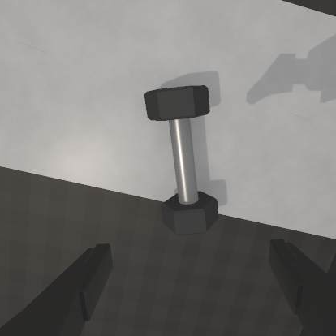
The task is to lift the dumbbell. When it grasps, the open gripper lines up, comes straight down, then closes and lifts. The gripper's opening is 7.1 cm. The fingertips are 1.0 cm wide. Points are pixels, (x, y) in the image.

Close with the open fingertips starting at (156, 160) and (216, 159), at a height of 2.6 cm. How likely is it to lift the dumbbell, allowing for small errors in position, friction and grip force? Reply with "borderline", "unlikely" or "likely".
borderline
